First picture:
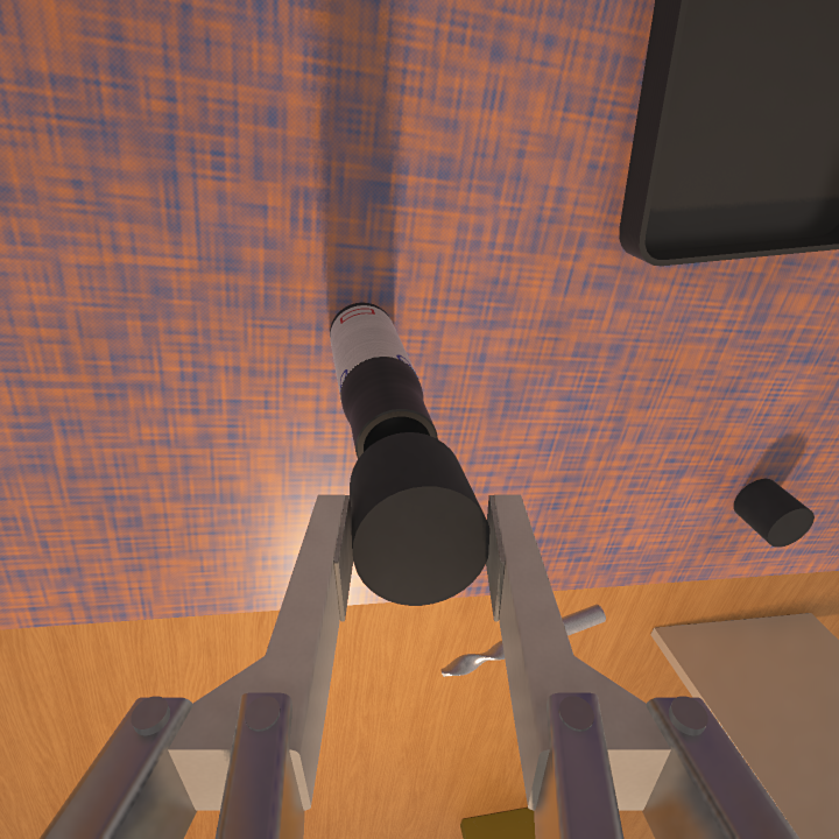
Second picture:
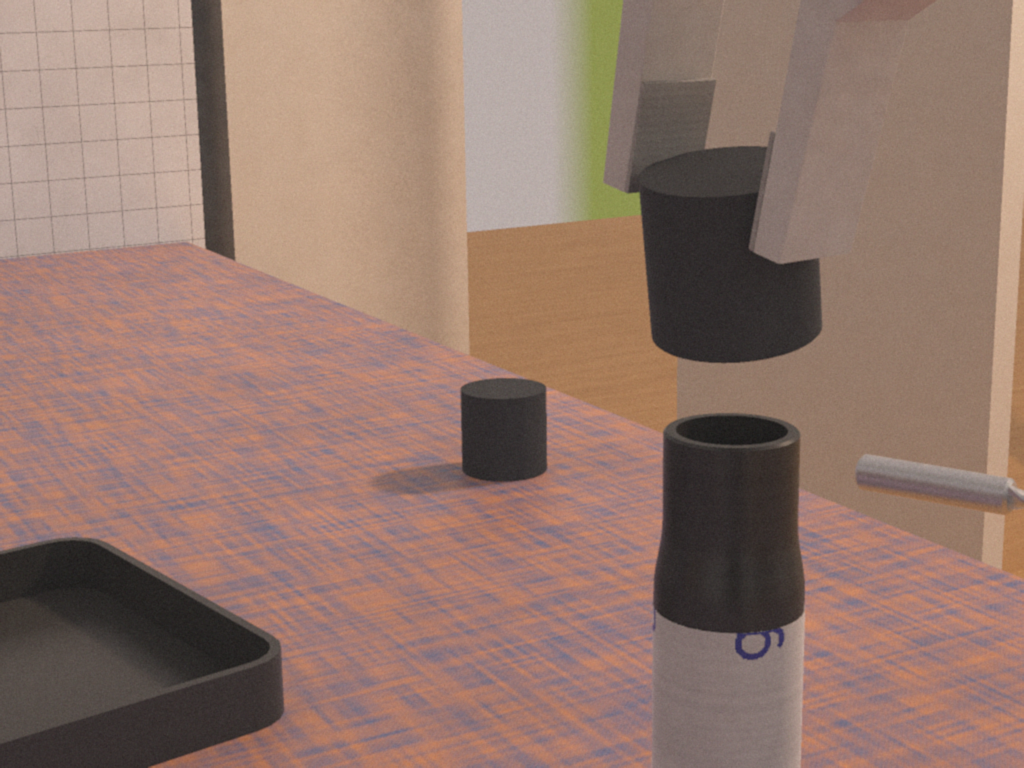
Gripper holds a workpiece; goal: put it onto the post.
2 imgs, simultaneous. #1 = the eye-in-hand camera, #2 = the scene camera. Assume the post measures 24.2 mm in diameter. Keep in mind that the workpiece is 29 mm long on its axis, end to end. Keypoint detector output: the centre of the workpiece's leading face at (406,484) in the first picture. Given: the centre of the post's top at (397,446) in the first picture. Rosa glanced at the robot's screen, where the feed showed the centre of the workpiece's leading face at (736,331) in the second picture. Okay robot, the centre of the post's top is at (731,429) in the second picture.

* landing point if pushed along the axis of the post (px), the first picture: (395,446)
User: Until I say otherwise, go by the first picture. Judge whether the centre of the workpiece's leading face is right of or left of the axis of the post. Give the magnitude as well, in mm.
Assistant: 1 mm left
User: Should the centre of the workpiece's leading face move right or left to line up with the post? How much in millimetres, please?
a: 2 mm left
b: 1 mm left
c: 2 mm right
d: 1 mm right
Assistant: d
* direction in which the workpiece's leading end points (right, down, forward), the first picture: [-0.14, -0.36, 0.92]
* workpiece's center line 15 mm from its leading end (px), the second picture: (731,249)
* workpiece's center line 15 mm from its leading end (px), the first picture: (414,514)
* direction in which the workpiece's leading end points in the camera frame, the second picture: [0.11, 0.92, 0.38]
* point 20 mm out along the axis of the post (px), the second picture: (733,319)
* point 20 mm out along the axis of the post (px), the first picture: (411,488)
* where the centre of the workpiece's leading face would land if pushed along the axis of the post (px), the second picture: (734,430)
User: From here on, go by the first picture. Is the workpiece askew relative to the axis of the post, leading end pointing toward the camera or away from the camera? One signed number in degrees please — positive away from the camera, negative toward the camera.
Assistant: 10
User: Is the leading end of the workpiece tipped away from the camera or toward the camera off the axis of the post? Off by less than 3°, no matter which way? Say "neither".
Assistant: away
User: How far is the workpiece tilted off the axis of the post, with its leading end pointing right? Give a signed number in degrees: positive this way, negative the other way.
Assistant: 1
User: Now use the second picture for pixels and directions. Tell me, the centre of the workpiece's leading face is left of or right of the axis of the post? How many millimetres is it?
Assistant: 1 mm right
